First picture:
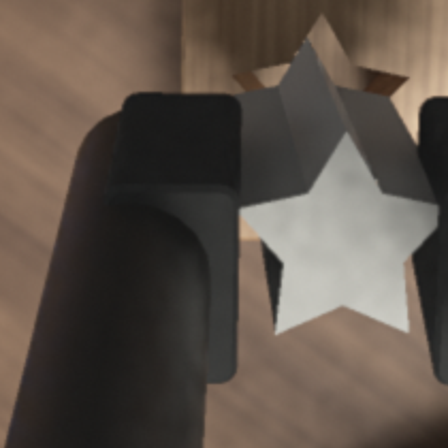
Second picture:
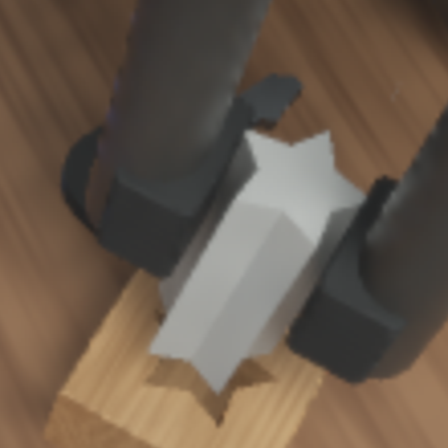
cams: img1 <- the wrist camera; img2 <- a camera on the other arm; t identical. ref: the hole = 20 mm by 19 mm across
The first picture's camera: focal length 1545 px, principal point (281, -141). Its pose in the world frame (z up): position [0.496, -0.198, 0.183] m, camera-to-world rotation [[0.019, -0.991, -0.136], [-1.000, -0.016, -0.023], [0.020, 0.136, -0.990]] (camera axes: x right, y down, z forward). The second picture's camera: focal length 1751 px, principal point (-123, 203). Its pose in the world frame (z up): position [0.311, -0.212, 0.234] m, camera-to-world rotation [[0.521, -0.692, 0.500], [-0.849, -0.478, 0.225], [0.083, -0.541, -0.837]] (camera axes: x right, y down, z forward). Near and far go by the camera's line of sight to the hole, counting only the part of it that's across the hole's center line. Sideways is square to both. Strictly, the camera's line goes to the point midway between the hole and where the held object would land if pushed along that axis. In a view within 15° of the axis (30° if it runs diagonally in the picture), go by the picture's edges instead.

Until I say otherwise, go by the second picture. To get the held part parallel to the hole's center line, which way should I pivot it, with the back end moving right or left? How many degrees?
left, 3 degrees

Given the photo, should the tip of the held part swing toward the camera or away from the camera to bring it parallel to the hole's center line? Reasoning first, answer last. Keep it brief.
If it were straight, the held part would be seen about 32° from end-on
It's seen about 35° from end-on
Its back end leans 35 - 32 = 3° away from the camera, so its tip points toward the camera
So: away

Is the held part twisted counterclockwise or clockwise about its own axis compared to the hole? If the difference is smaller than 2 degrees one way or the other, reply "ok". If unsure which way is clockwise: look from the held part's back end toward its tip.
ok

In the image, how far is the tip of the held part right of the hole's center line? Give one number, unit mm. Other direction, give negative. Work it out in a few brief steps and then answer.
Tip at (205, 334), hole at (206, 361)
Gap along the axis ≈ 6.6 mm
Pushed straight in, it lands at (194, 356)
Its miss has a component of 13.1 px left
Scale that way ≈ 7.1 px/mm
Offset = 13.1 / 7.1 = 1.8 mm
So: -1.8
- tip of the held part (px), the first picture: (305, 124)
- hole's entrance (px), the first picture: (319, 104)
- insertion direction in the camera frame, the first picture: [-0.02, -0.14, 0.99]
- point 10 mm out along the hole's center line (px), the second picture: (223, 328)
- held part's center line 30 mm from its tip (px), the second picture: (277, 218)
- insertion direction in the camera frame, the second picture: [-0.08, 0.54, 0.84]
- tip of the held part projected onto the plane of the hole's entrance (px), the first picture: (303, 105)
